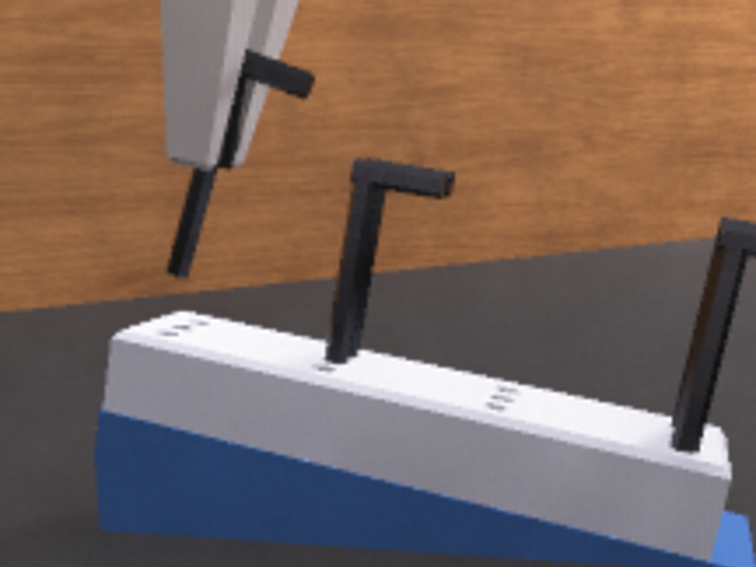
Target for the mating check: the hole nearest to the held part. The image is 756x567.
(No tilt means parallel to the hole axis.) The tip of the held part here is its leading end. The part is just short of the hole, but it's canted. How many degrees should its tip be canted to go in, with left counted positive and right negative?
-7°
